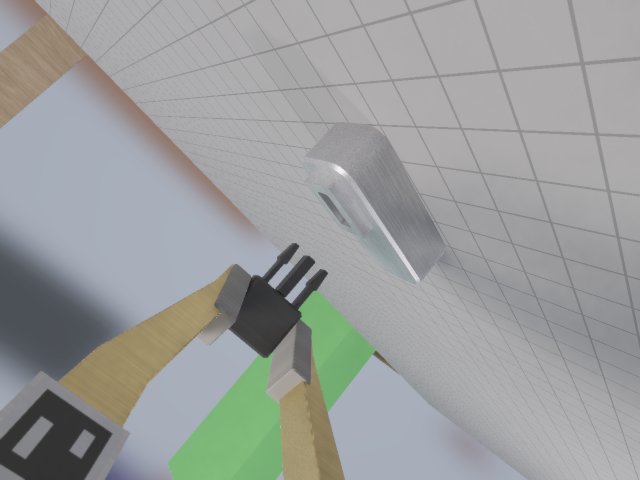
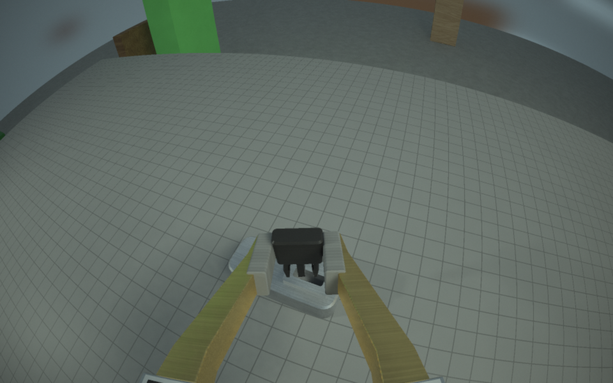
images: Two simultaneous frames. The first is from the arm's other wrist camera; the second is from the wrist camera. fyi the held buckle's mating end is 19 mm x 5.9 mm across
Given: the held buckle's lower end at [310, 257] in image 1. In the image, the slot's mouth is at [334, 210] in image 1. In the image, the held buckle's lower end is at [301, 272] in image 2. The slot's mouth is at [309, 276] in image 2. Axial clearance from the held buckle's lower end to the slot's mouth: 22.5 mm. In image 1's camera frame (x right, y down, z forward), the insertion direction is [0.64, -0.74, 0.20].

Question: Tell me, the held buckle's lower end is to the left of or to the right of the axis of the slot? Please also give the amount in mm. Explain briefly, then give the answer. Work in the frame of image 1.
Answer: Leading end at [310, 257], slot at [334, 210]
Gap along the axis ≈ 22.5 mm
Pushed straight in, it lands at [347, 214]
Its miss has a component of 12.8 px to the right
Scale that way ≈ 2.5 px/mm
Offset = 12.8 / 2.5 = 5.1 mm
Answer: Right, 5.1 mm
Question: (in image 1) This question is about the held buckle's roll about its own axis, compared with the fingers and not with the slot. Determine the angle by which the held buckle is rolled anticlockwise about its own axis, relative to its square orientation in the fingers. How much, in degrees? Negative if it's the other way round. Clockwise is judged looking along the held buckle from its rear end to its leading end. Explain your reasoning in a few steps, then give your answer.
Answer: Across its leading end, its midline runs from [294, 242] to [326, 272]
Square in the fingers, that would run from [294, 242] to [326, 272]
So it's rolled about 0°
Answer: 0
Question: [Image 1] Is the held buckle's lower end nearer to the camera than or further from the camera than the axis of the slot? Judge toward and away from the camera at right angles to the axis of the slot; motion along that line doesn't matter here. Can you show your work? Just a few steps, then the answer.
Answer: Image 1: leading end at [310, 257], slot at [334, 210]
Image 2: leading end at [301, 272], slot at [309, 276]
Let g be the gap along the axis, d the offset away from image 1's camera, and s the offset to the right in image 1
s ≈ 5.1 mm
In image 1 it looks 19.7 mm out along the axis: 0.96 g + 0.28 d = 19.7
In image 2 it looks 2.6 mm out along the axis: 0.43 g + 0.89 d - 0.16 s = 2.6
Solving: g = 22.6 mm, d = -7.1 mm
Answer: Nearer
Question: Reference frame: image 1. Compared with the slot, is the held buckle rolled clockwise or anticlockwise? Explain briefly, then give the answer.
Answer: Across its leading end, its midline runs from [294, 242] to [326, 272]
Matched to the slot, that would run from [298, 244] to [321, 270]
So it's rolled about 24° anticlockwise
Answer: Anticlockwise
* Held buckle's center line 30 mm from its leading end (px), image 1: [257, 319]
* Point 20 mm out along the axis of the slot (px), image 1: [302, 246]
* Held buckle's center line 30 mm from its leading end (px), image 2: [298, 245]
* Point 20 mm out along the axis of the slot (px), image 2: [307, 262]
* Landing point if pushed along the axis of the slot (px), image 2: [303, 288]
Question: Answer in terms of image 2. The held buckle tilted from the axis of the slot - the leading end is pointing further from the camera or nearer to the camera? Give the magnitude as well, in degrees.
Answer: 0°
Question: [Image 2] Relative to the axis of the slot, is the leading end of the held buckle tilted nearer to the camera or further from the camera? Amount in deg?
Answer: 0°
